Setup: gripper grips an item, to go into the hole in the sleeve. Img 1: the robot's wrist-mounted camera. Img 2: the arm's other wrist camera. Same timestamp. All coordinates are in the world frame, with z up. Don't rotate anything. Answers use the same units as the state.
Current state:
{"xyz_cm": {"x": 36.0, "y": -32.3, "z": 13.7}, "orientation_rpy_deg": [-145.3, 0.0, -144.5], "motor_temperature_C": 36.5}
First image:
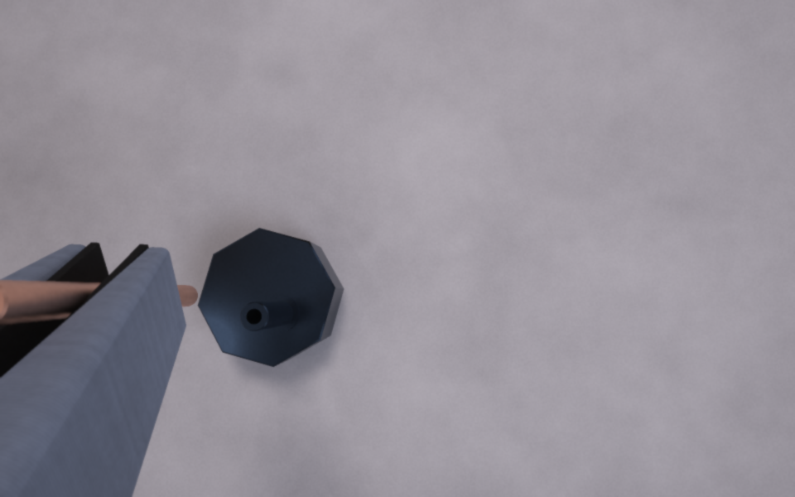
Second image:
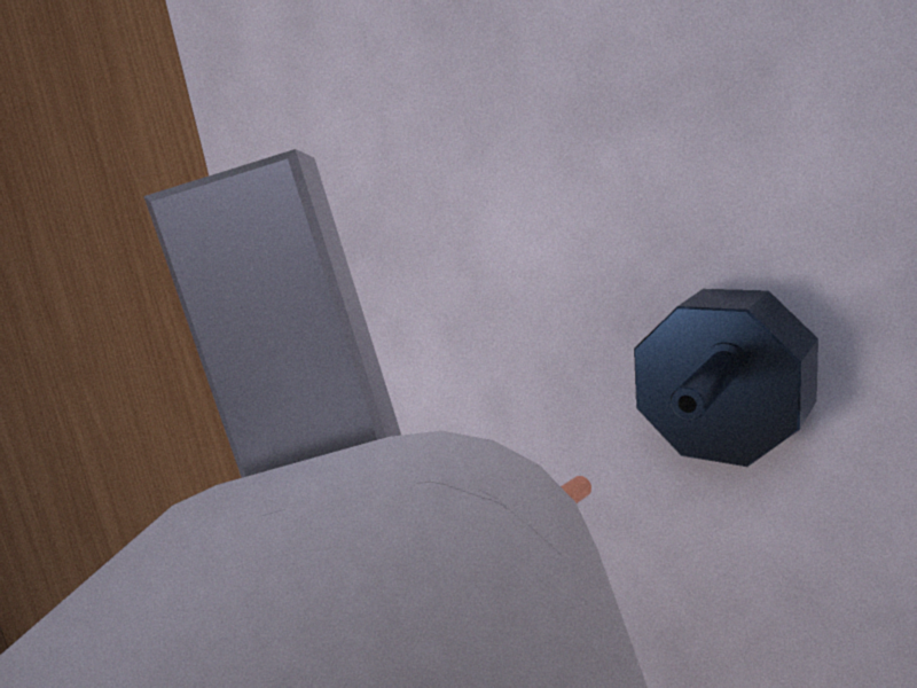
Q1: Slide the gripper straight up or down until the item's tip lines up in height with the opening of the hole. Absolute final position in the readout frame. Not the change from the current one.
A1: {"x": 36.0, "y": -32.3, "z": 8.9}
